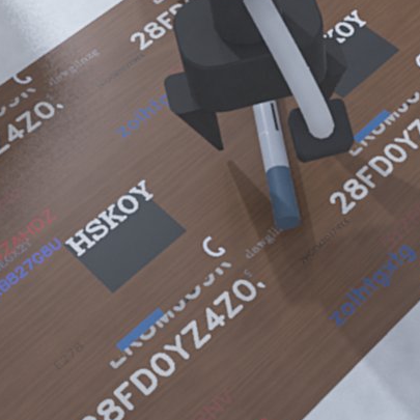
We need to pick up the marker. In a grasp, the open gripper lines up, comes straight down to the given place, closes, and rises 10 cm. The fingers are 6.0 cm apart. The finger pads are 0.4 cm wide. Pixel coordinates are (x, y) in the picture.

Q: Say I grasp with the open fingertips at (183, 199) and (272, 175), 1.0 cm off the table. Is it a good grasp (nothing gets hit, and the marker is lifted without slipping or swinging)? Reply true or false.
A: false
